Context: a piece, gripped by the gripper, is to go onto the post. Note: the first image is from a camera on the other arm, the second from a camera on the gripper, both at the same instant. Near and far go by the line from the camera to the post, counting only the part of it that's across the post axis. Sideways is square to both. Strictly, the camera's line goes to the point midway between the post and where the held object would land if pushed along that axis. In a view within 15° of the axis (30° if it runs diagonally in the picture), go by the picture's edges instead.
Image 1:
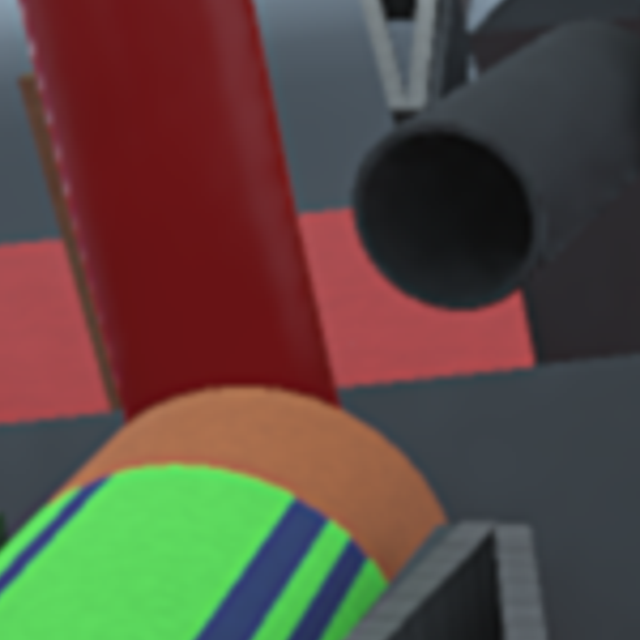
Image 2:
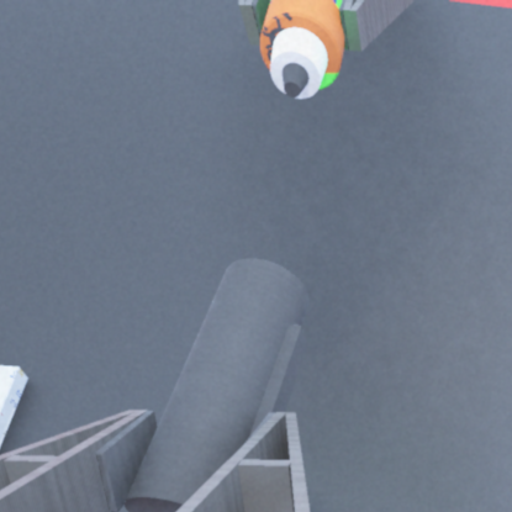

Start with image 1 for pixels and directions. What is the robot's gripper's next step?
Tilt the piece's back end 7° left, pivoting on its leading end. Shift the piece 4.8 mm right. Then guide it straight on.
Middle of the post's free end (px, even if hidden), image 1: (329, 473)
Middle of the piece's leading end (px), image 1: (447, 217)
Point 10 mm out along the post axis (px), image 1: (364, 421)
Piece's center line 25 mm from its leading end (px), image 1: (528, 154)
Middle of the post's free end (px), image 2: (292, 89)
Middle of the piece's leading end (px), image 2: (267, 288)
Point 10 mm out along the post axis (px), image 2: (286, 115)
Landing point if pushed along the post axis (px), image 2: (311, 89)
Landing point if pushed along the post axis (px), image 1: (249, 472)
